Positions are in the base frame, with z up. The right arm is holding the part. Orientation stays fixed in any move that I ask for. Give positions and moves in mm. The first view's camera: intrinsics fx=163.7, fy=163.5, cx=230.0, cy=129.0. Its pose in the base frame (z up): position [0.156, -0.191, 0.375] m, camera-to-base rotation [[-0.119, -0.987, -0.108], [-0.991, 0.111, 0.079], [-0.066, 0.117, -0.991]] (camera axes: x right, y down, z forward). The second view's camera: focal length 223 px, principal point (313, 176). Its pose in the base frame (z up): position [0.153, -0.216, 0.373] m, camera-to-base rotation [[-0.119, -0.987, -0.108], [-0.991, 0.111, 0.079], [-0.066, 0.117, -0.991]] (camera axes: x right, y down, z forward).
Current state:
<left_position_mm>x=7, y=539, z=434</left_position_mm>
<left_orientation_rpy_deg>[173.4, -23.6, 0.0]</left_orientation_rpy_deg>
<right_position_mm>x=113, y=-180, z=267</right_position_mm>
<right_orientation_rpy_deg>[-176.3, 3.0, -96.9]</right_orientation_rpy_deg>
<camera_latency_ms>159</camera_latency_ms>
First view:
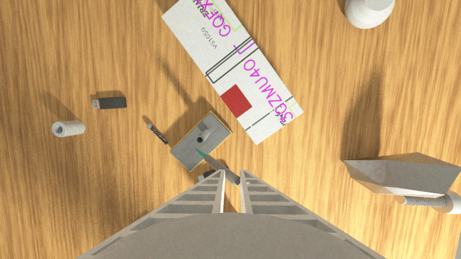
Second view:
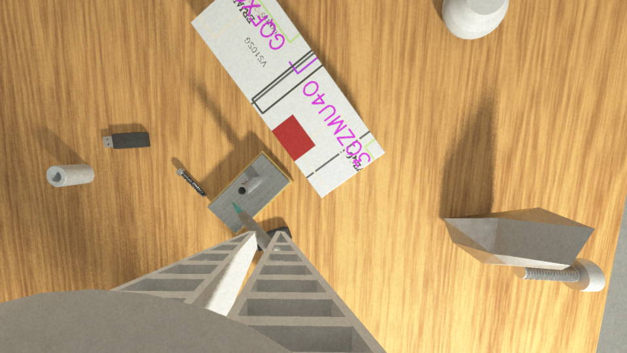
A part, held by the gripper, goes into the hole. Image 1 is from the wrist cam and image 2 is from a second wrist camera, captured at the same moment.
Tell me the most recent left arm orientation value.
[173.4, -23.6, 0.0]
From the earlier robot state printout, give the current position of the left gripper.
x=7, y=539, z=434
